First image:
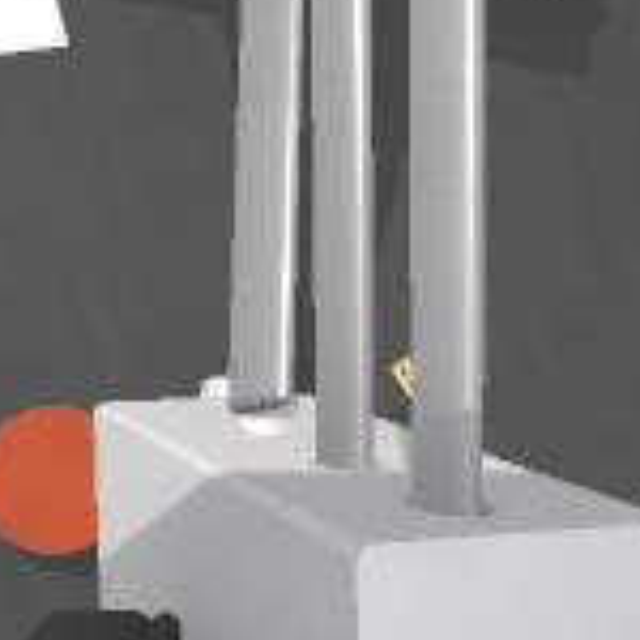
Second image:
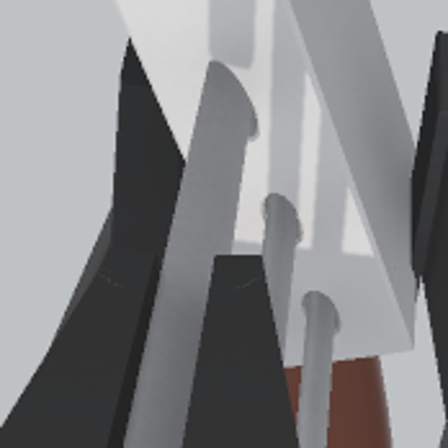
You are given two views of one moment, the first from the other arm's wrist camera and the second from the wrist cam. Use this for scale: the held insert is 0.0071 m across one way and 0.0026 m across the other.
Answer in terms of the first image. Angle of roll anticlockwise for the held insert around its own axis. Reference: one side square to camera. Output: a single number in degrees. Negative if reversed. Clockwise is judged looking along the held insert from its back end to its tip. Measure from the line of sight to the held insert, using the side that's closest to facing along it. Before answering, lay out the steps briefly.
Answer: Across its tip, its midline runs from (242, 406) to (275, 410)
Square to the camera, that would run from (240, 407) to (278, 409)
So it's rolled about 32° anticlockwise
Answer: 32
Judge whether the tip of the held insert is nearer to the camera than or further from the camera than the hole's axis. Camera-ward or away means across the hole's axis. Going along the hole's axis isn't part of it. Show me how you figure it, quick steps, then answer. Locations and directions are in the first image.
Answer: The first image: tip at (259, 408), hole at (268, 427)
The second image: tip at (230, 87), hole at (237, 112)
Let g be the gap along the axis, d the offset away from the first image's camera, and s the offset to the right in the first image
s ≈ -0.6 mm
In the first image it looks 1.3 mm out along the axis: 0.99 g + 0.13 d = 1.3
In the second image it looks -2.3 mm out along the axis: 0.66 g - 0.74 d - 0.11 s = -2.3
Solving: g = 0.8 mm, d = 3.9 mm
Answer: further
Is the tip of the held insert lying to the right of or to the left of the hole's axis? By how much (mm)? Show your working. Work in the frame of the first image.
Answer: Tip at (259, 408), hole at (268, 427)
Gap along the axis ≈ 0.8 mm
Pushed straight in, it lands at (259, 420)
Its miss has a component of 8.6 px to the left
Scale that way ≈ 14.91 px/mm
Offset = 8.6 / 14.91 = 0.6 mm
Answer: left, 0.6 mm
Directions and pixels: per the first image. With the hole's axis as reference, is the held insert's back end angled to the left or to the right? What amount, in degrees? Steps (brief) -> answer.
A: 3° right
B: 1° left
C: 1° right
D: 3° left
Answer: Tip at (259, 408)
20 mm back along its center line: (268, 126)
If it were straight, that would be at (254, 109)
The difference has a component of 13.5 px to the right
At about 14.73 px/mm, that's 13.5 / 14.73 = 0.9 mm
Its back end leans asin(0.9 / 20) = 3° that way, so its tip points to the left
Answer: A
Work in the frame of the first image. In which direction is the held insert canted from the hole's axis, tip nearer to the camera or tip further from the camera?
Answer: nearer
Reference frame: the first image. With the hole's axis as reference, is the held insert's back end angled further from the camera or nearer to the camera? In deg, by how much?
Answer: further, 17°
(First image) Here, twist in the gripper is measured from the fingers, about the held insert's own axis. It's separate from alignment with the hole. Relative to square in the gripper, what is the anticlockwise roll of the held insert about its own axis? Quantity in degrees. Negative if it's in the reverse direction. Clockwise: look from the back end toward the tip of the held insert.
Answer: 31
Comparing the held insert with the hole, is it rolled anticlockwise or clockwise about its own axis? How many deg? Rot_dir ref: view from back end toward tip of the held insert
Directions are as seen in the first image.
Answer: anticlockwise, 16°
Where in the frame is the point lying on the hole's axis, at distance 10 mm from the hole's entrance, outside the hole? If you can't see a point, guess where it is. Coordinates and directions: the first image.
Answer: (265, 275)
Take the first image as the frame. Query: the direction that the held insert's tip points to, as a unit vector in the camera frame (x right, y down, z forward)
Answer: [-0.02, 0.99, -0.14]
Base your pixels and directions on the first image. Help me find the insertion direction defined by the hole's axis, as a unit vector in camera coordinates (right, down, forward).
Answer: [0.00, 0.99, 0.16]
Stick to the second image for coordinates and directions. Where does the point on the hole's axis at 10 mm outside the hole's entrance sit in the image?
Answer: (227, 179)
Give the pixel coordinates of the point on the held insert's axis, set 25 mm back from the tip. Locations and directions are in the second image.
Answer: (209, 201)
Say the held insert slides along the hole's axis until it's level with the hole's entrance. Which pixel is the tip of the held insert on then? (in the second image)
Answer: (230, 82)
